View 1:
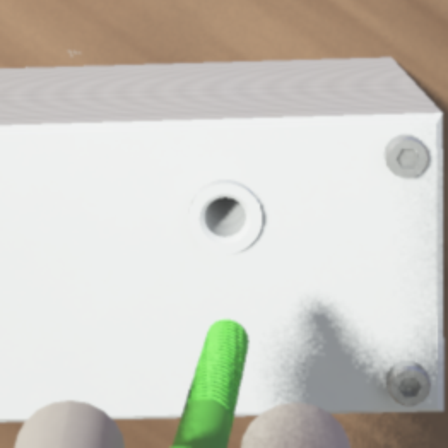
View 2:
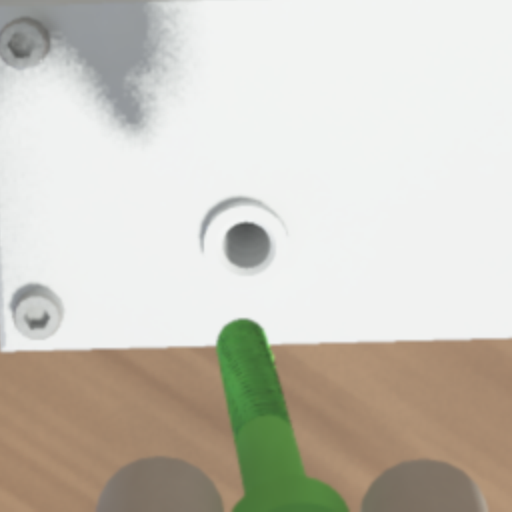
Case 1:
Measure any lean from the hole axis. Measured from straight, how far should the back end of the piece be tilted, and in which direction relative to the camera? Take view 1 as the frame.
2°, away from the camera
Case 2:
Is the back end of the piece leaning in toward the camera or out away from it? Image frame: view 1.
toward
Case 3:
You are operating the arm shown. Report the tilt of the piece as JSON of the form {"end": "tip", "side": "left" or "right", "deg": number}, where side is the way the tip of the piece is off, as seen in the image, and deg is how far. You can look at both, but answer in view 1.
{"end": "tip", "side": "right", "deg": 9}
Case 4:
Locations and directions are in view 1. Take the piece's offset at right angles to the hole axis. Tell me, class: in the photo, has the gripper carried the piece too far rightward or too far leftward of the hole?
It has carried it too far leftward.
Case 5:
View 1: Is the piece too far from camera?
Yes
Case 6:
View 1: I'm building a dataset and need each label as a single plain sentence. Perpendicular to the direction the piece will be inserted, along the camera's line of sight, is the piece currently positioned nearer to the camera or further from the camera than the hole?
It is positioned further from the camera.
